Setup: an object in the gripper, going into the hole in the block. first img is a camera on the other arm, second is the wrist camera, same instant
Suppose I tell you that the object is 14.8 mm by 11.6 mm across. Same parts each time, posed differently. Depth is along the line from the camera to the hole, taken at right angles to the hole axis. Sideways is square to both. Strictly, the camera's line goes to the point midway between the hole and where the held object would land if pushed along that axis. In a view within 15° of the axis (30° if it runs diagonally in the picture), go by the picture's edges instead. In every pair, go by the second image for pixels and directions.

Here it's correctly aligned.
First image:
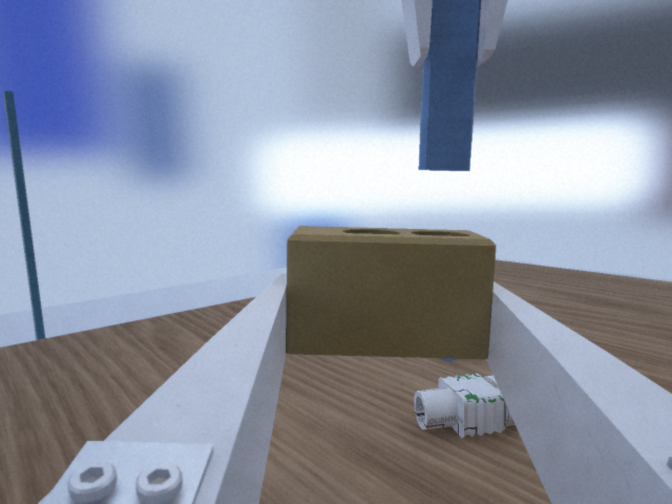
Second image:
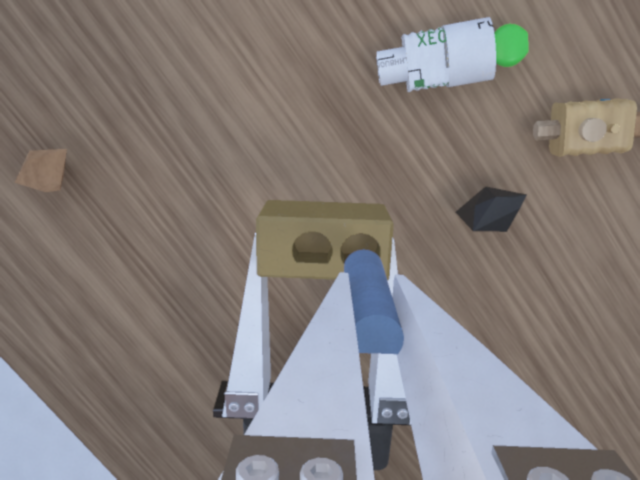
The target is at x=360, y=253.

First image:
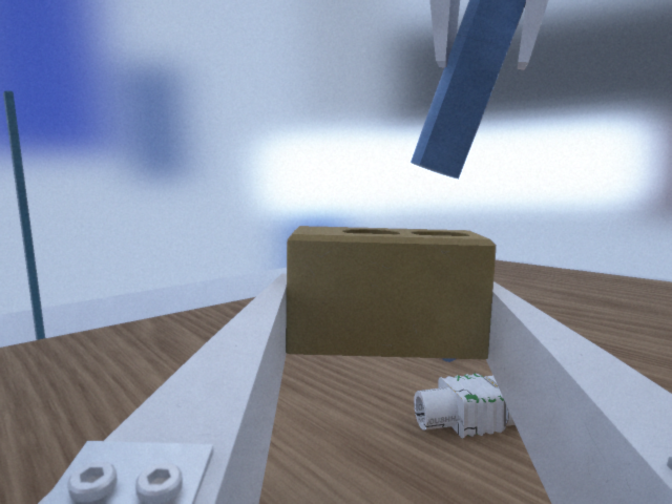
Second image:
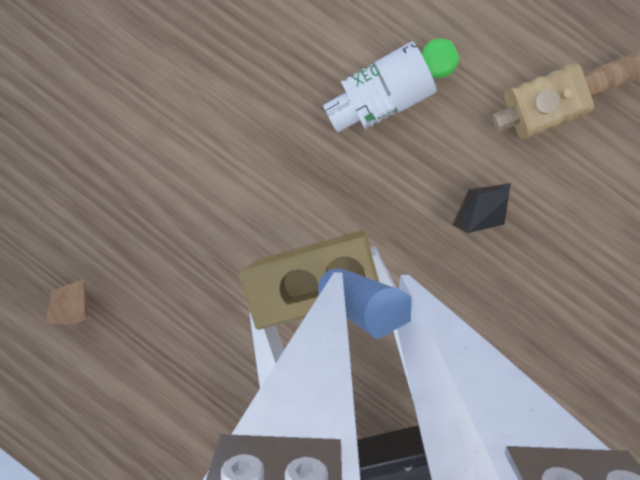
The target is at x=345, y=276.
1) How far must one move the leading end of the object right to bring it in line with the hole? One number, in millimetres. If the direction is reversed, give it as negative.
2.6
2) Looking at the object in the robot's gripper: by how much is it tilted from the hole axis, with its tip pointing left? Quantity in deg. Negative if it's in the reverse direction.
17.2
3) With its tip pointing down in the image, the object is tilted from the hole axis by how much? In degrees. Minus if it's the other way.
4.0
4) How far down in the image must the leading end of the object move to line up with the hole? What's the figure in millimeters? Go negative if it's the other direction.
-0.8
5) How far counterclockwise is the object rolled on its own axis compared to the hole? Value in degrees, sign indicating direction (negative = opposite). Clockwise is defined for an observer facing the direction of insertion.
8.6
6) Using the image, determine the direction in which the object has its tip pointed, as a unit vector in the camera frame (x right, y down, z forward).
[-0.22, -0.04, 0.97]

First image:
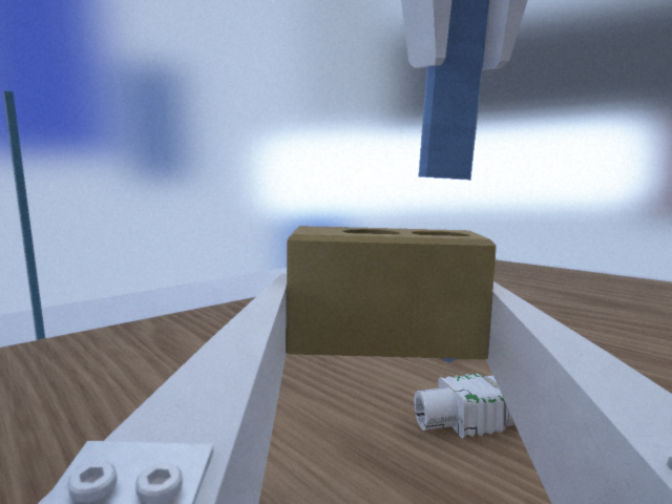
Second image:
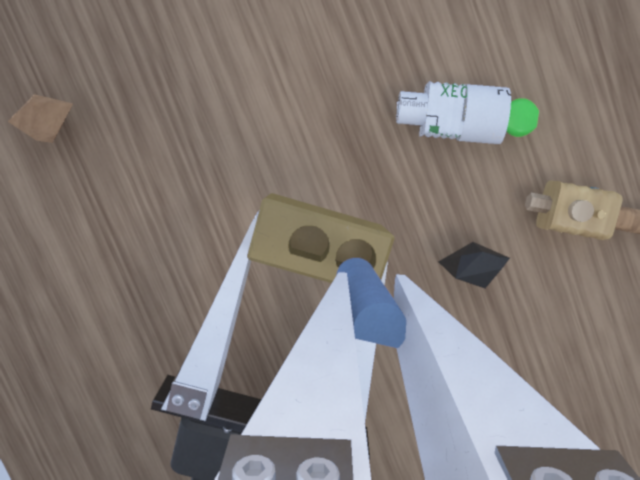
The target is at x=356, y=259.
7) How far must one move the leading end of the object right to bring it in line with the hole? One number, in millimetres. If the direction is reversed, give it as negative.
1.6
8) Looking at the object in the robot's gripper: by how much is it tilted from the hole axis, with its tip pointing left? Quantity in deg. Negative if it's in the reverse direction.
1.8
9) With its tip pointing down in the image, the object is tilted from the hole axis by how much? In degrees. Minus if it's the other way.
-1.0
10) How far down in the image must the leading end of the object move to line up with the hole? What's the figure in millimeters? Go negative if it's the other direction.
-3.5
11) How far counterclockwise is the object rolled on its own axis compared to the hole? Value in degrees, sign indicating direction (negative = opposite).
2.3
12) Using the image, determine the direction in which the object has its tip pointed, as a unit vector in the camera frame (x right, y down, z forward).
[-0.05, -0.18, 0.98]

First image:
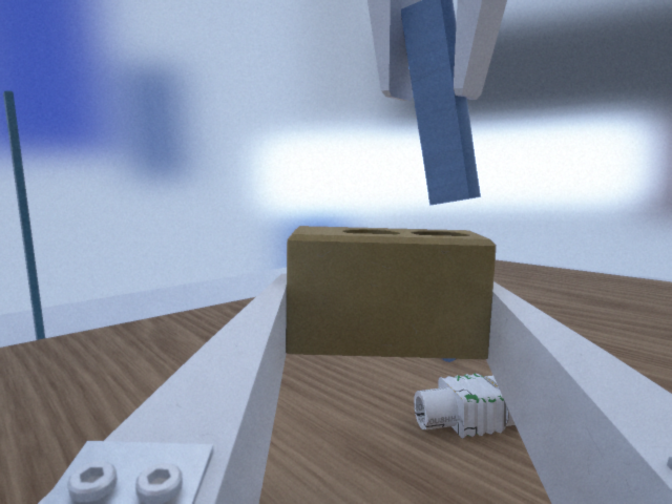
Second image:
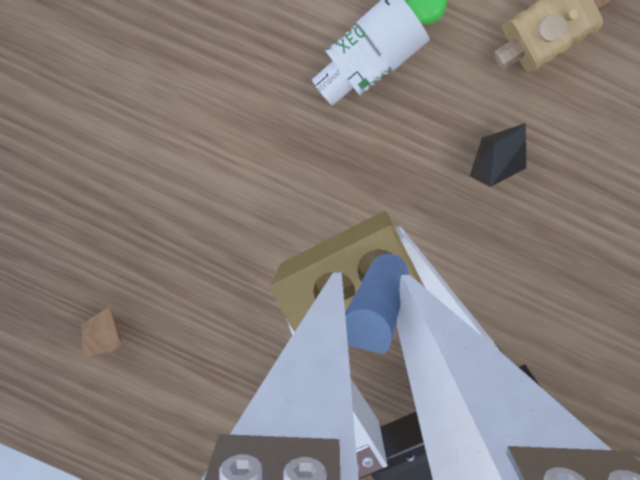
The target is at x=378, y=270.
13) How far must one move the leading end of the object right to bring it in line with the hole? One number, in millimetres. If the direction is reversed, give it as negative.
-3.6
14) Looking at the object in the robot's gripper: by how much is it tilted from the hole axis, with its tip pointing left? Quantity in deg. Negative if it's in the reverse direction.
-11.5
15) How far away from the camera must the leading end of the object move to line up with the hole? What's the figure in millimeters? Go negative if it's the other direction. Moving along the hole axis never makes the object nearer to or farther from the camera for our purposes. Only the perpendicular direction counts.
1.1
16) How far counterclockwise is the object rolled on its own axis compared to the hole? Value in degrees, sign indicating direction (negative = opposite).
-35.3
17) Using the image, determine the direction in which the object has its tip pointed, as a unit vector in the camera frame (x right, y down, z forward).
[0.25, -0.24, 0.94]

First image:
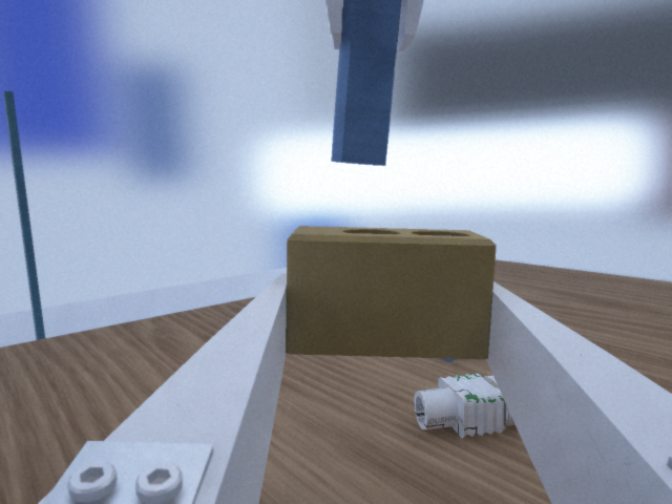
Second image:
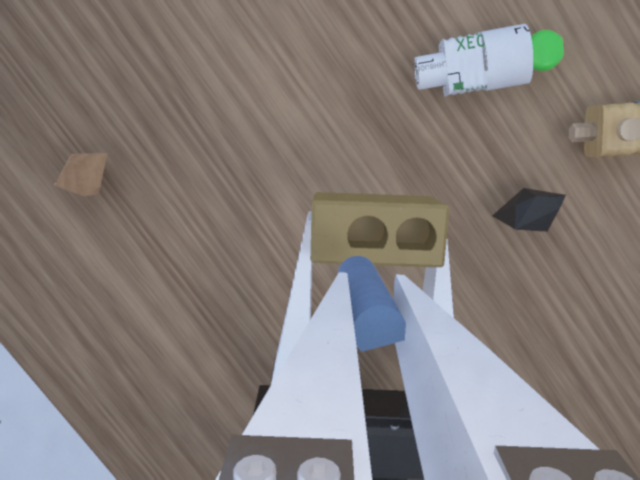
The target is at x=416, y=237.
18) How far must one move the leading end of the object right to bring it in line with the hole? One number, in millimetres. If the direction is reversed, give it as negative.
25.4
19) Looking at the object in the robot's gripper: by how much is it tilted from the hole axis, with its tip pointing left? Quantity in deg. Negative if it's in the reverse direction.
3.1
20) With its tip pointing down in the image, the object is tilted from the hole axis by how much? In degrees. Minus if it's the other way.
-0.2
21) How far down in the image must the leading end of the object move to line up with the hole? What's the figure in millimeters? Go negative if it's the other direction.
-10.5
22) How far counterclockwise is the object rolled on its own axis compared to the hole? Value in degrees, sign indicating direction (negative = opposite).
16.7
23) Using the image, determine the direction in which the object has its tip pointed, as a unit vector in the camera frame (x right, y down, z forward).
[-0.03, -0.20, 0.98]

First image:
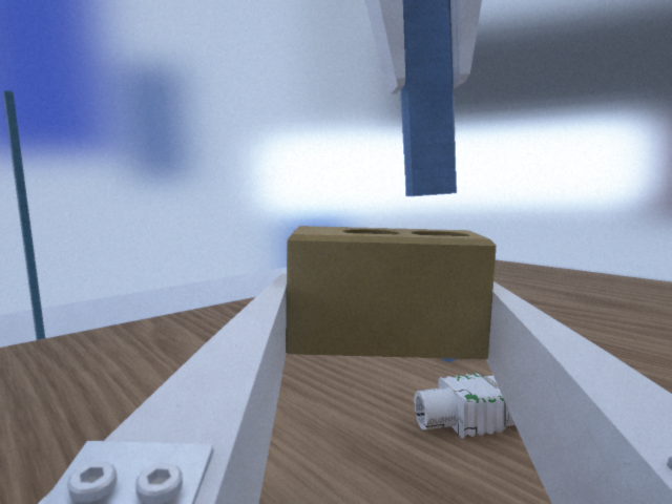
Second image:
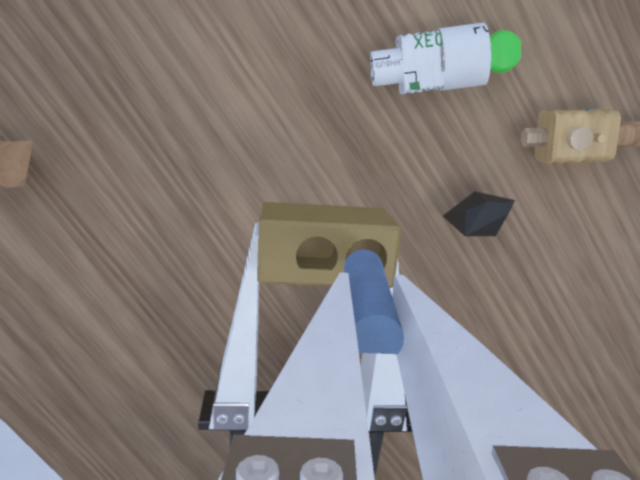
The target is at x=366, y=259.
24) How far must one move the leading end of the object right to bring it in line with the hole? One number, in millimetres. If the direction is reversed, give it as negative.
2.7
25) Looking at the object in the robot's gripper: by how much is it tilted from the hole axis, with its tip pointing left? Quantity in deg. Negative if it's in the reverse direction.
-4.8
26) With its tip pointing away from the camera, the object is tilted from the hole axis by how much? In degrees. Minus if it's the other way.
2.7
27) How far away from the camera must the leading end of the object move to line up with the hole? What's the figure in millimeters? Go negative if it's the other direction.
1.8
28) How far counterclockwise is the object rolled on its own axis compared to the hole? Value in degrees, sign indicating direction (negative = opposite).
2.2
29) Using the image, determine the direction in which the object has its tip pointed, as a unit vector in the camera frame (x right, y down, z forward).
[0.02, -0.29, 0.96]
